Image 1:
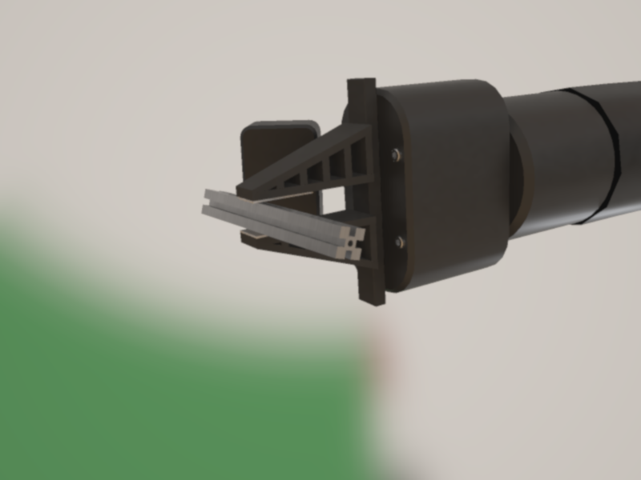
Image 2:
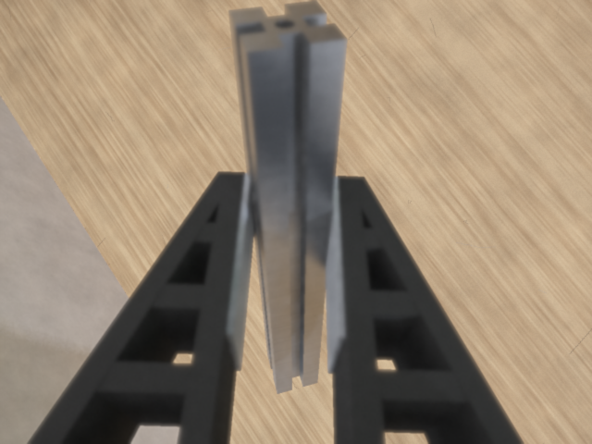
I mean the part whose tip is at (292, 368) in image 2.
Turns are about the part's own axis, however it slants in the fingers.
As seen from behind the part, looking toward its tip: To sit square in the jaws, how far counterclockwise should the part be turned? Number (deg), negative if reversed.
-17
